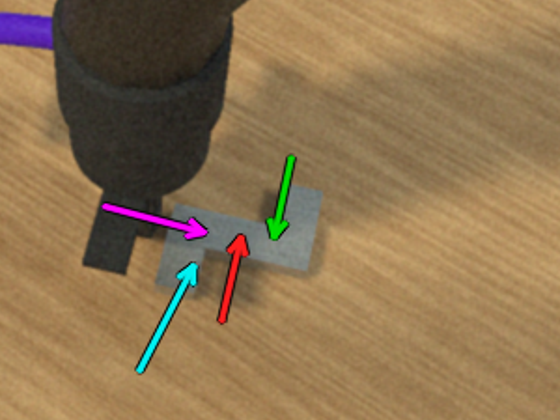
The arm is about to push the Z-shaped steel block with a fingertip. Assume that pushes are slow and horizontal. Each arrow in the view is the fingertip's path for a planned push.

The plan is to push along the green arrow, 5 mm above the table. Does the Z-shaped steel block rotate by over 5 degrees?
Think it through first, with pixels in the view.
The push goes from [291, 158] to [274, 236].
In the view, it goes mostly down.
The center of mass is at [239, 241].
The push's line passes right of the center of mass.
Pushing down, right of the center of mass, turns it clockwise.
Answer: Yes
